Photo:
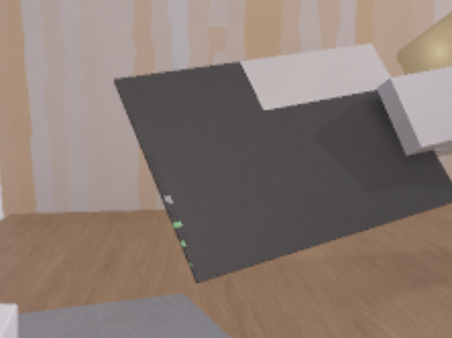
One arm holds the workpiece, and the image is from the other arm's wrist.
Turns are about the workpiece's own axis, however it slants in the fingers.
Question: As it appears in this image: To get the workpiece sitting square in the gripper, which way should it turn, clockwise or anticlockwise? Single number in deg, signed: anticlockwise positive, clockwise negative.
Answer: -6
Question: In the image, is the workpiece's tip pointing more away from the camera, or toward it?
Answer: toward
